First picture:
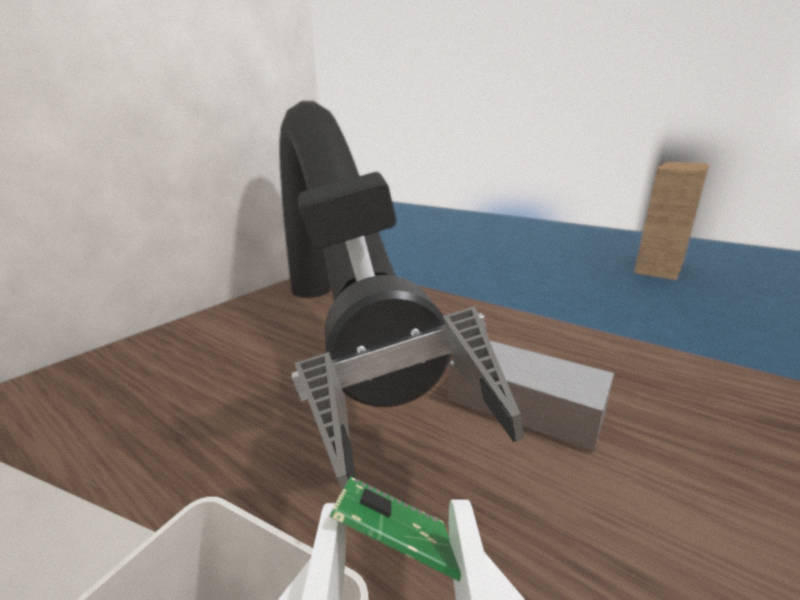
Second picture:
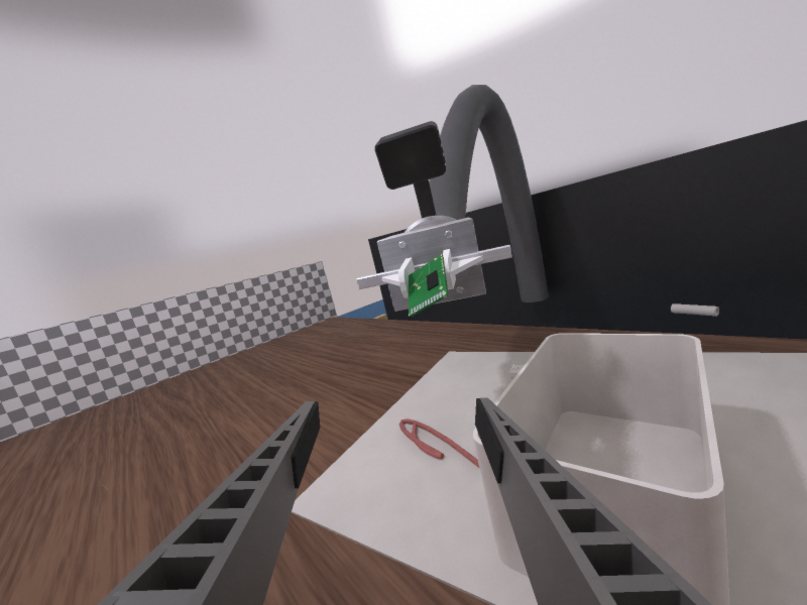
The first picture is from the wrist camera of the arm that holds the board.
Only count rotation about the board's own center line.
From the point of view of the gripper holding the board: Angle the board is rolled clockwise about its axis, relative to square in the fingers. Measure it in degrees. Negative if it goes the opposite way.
+26
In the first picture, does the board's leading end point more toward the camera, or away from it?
Away
